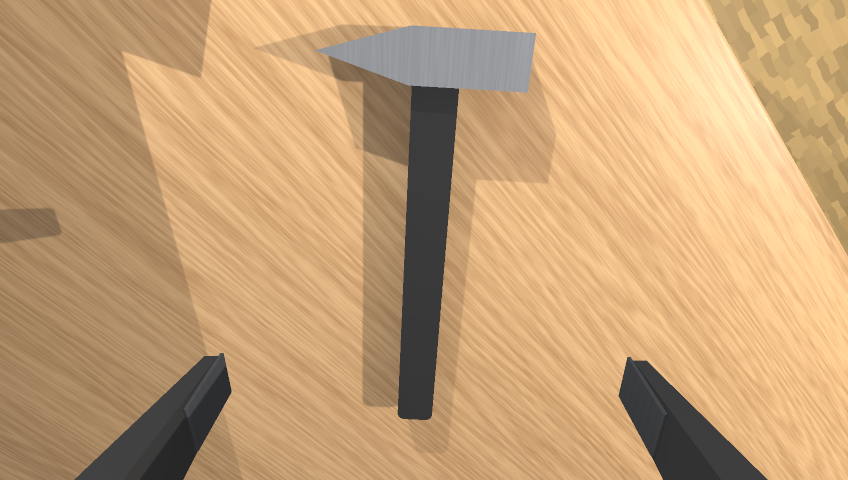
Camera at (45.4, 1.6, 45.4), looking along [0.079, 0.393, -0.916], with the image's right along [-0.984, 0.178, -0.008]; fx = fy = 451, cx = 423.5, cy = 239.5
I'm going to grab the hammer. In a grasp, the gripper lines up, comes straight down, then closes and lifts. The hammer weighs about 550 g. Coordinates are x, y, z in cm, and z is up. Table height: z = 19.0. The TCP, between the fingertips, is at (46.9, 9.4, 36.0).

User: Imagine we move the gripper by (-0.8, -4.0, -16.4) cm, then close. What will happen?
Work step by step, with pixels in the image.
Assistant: Open fingertips: (336, 117) and (520, 118)
Their height above the table: 0.6 cm
Way in: clear.
The fingers overlap it by 1.4 cm from their tips.
Width at the pads: 2.5 cm
Once gripped, the pads press on it head-on.
Weight: about 550 g
Center of mass: (441, 89), 1.7 cm horizontally from the middle of where it's gripped
The pads can hold that.
Answer: It's held firmly, and lifts cleanly.

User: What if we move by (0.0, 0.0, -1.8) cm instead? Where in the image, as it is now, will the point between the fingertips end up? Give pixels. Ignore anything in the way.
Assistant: (425, 333)
